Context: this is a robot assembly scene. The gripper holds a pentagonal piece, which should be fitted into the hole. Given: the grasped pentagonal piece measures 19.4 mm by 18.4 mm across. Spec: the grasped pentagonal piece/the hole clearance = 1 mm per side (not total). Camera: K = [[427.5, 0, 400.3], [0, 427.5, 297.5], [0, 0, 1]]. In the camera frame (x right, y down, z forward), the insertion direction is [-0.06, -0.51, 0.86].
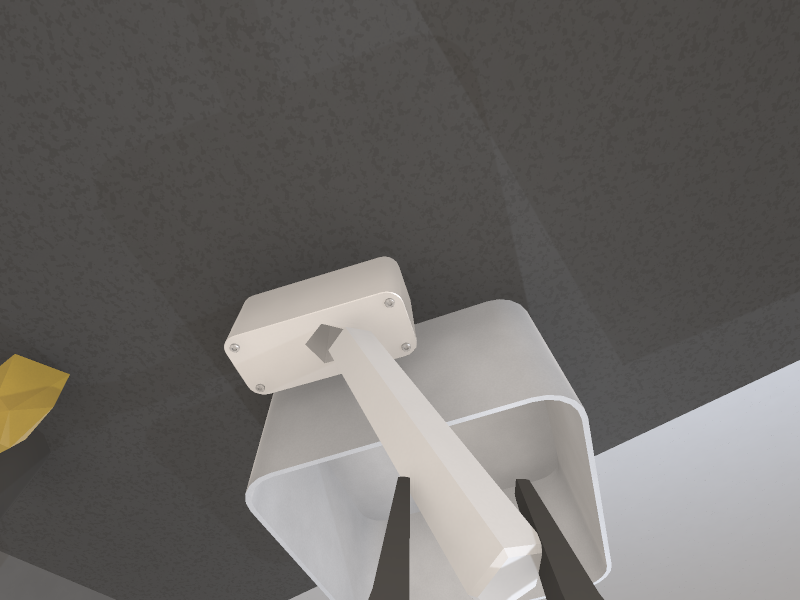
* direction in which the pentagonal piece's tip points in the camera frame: [-0.40, -0.35, 0.84]
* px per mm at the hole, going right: 2.3
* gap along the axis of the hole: 7.1 mm
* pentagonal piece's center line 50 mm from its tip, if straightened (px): [345, 438]
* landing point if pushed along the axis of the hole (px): [351, 335]
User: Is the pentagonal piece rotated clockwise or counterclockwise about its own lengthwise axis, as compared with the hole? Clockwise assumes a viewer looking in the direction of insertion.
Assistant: clockwise
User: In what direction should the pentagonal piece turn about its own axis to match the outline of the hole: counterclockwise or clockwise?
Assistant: counterclockwise
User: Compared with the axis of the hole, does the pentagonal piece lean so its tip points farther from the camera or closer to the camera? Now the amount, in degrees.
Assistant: farther, 10.7°
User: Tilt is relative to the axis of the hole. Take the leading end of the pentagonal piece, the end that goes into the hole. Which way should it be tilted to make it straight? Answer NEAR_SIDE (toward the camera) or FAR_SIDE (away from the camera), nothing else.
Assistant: NEAR_SIDE
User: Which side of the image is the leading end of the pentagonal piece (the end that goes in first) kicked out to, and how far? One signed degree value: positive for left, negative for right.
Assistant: 19.0°
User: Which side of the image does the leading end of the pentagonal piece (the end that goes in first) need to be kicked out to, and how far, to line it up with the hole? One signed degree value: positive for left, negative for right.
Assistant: -19.0°
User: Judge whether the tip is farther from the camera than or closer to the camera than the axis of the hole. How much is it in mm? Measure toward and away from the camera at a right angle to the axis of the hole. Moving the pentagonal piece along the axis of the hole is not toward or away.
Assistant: closer, 5.4 mm
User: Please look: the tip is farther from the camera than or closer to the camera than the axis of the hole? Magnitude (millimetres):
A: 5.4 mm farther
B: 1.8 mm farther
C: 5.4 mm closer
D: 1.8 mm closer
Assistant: C
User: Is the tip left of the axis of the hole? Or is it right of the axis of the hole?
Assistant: right
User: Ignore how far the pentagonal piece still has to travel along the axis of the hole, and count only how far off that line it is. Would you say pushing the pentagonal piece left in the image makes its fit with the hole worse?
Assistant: No
